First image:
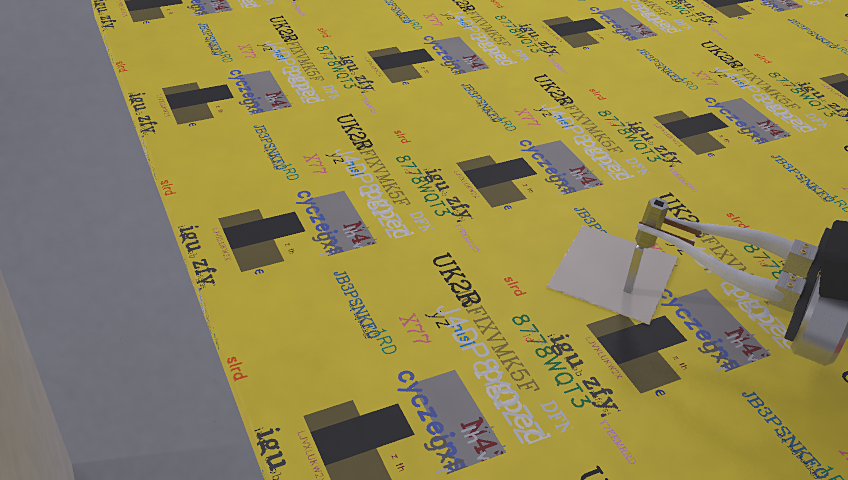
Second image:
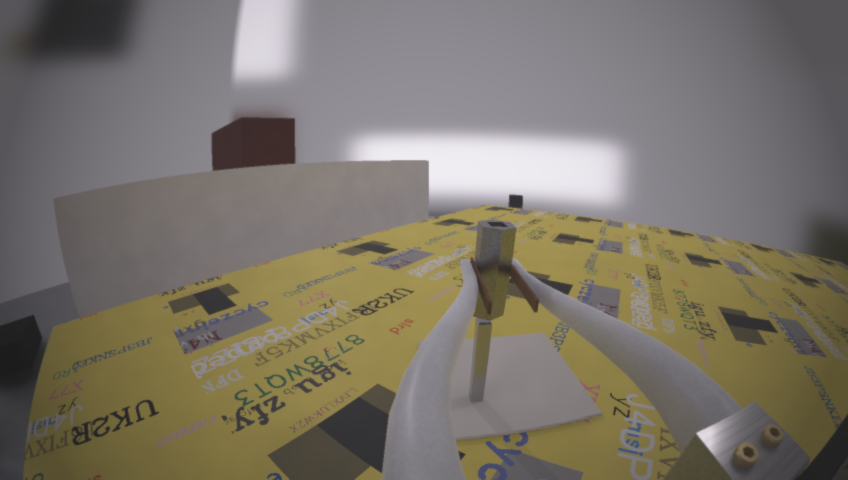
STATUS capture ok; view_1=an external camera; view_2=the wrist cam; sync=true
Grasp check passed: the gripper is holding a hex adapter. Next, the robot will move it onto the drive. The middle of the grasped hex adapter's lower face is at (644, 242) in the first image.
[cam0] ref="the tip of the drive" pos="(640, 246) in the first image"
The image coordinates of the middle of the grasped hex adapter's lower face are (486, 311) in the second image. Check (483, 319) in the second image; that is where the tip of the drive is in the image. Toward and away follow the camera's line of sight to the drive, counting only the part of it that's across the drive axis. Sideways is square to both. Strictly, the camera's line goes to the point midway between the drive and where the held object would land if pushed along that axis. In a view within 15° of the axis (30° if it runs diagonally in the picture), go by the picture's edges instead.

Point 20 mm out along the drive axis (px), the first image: (645, 226)
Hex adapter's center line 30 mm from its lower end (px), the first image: (655, 211)
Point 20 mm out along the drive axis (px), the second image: (487, 276)
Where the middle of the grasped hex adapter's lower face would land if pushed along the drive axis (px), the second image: (485, 322)
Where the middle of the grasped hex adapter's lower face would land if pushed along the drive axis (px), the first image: (643, 247)
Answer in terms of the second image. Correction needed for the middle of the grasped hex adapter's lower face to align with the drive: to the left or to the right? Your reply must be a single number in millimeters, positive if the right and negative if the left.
-0.6
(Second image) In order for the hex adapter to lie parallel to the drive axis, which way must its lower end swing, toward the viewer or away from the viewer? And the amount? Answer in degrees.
Toward, 3°
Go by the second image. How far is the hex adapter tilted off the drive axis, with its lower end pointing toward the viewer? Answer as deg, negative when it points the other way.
-3
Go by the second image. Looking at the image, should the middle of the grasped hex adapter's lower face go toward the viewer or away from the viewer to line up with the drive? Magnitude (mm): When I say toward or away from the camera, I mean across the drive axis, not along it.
Away, 2.2 mm
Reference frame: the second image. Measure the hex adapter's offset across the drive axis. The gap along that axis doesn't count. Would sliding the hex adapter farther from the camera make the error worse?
No
